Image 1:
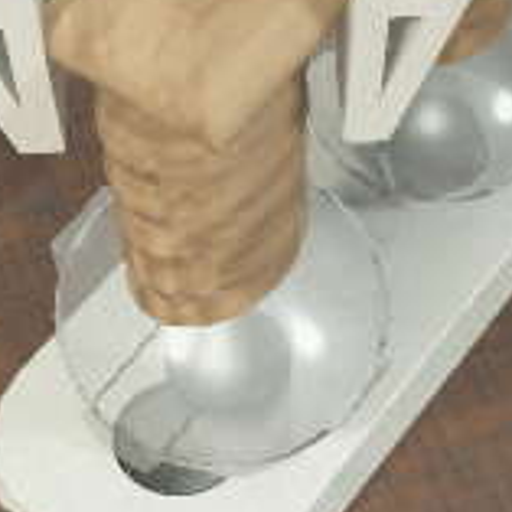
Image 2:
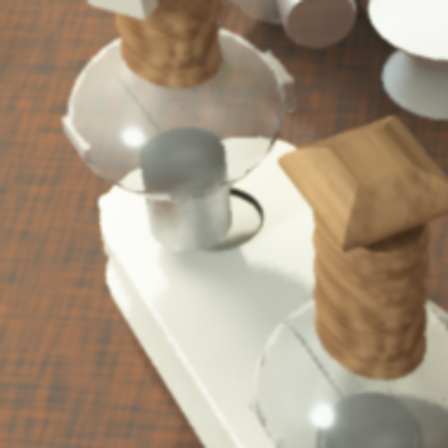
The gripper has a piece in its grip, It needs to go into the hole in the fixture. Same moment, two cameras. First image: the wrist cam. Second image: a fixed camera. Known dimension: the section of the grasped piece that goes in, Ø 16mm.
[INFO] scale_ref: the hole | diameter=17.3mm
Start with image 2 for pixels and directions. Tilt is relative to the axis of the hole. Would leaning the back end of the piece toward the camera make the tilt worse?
No
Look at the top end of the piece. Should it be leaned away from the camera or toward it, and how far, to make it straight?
Toward the camera, 2.3 degrees
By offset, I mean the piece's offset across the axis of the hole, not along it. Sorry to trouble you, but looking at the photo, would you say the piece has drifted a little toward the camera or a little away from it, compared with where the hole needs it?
toward
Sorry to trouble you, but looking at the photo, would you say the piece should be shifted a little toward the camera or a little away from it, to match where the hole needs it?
away
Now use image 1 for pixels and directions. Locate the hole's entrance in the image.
(179, 436)
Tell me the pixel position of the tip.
(234, 427)
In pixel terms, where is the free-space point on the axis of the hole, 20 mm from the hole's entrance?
(169, 353)
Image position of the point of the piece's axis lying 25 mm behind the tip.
(225, 325)
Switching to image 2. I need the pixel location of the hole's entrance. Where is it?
(216, 217)
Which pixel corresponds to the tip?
(190, 225)
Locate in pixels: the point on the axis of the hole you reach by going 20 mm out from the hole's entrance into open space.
(211, 139)
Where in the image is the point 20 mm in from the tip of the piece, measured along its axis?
(181, 143)
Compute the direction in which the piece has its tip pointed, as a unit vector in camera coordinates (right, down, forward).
[-0.01, 0.79, 0.62]
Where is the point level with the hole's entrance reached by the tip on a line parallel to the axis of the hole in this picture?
(191, 240)
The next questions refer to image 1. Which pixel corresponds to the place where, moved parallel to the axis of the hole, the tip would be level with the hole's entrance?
(235, 442)
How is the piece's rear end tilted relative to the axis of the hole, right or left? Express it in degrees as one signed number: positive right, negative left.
-1.2
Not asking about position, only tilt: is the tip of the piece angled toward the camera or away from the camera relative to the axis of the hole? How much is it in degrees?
Away, 2.6°
